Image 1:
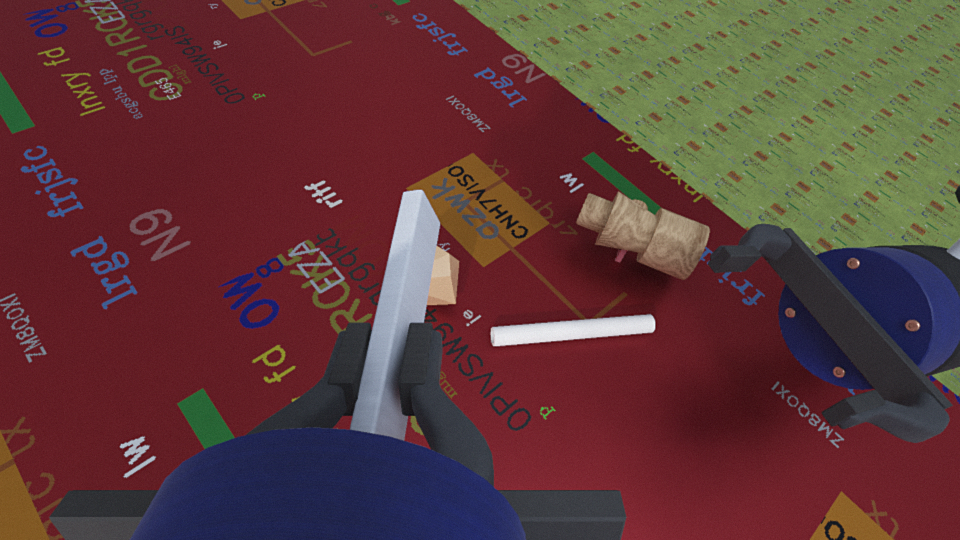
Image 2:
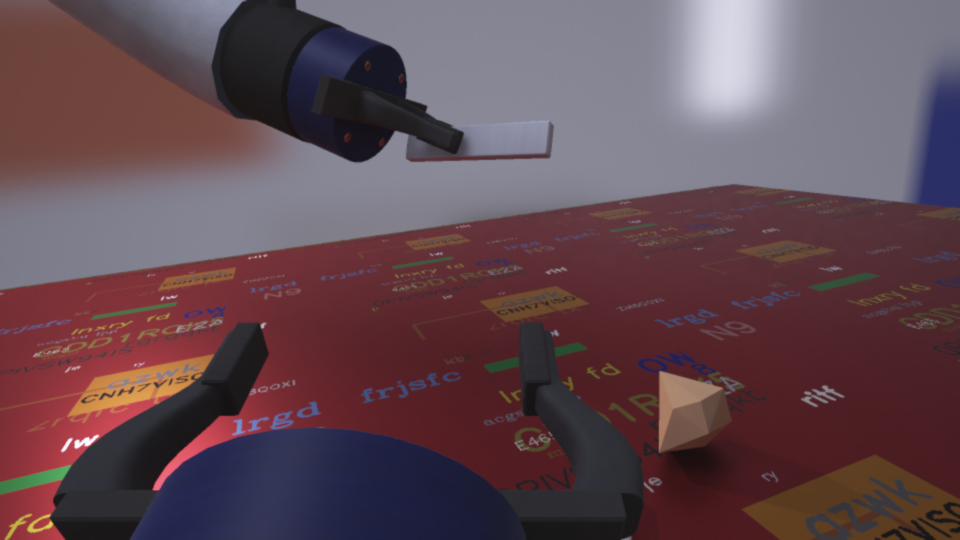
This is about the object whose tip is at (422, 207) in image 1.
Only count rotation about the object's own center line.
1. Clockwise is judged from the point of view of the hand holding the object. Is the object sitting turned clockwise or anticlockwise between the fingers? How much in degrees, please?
Anticlockwise, 16°

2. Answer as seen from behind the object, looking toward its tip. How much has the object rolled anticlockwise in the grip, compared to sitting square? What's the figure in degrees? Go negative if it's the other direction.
16

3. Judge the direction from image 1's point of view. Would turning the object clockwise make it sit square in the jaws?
Yes

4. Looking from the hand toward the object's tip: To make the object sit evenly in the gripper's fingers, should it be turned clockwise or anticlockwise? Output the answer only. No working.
Clockwise
